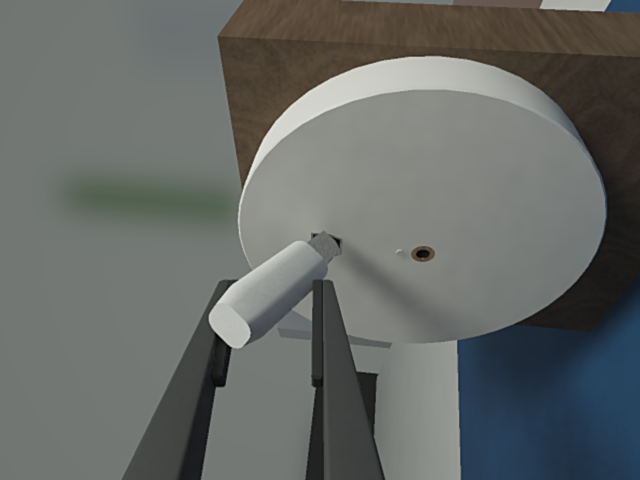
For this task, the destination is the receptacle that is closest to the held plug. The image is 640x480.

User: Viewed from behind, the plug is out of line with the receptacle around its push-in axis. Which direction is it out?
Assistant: Clockwise
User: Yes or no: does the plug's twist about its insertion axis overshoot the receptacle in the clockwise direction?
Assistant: Yes
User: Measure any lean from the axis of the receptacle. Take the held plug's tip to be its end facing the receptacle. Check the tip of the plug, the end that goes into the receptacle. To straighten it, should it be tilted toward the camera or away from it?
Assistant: Toward the camera
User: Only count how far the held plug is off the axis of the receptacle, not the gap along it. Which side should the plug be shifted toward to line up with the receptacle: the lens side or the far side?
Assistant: the far side
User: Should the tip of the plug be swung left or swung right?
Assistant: It should be swung left.
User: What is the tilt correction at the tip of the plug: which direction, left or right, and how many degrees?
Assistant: Left, 23°
